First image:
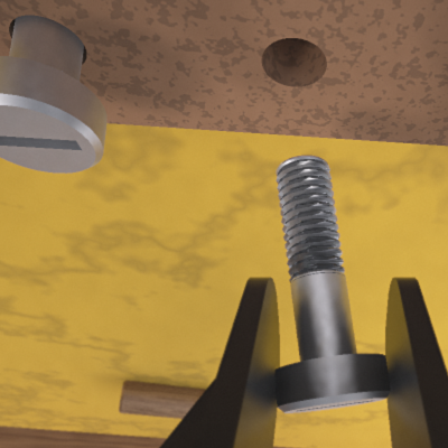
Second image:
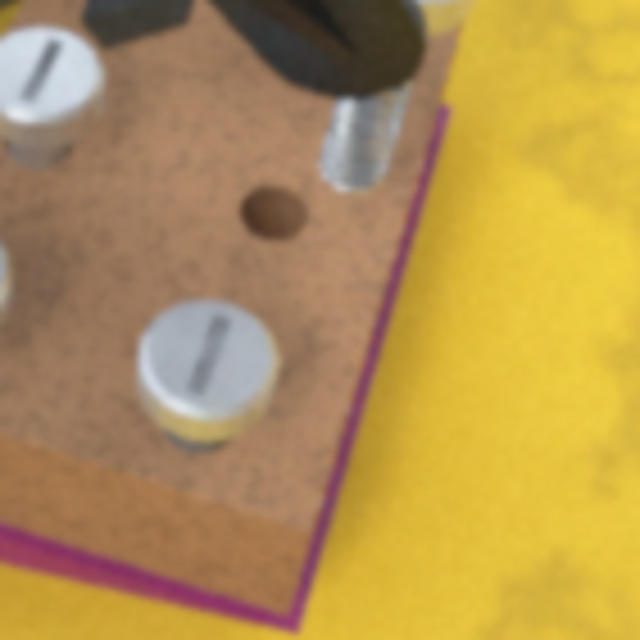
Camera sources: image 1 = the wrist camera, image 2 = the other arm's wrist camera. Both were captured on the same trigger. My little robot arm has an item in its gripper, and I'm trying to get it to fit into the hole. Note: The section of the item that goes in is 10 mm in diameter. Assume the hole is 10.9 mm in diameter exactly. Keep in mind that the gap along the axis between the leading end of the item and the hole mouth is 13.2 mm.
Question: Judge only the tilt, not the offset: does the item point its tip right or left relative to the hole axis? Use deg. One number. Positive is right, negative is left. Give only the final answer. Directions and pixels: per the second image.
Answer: -2
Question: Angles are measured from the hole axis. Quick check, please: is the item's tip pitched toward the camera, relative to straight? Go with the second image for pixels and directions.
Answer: Yes
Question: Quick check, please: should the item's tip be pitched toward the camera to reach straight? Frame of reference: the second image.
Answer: No
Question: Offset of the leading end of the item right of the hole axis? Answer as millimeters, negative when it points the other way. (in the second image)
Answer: 10.3
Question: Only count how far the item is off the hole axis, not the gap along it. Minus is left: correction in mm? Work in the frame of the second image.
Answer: -10.3 mm
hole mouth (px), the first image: [294, 63]
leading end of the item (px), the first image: [302, 168]
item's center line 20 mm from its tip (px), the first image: [316, 273]
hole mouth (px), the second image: [273, 212]
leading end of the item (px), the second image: [350, 170]
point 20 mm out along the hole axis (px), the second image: [288, 133]
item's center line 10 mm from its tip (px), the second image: [364, 123]
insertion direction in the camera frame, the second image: [-0.10, 0.65, 0.76]
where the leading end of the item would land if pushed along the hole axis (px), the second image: [338, 221]
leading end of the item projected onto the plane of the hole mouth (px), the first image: [303, 105]
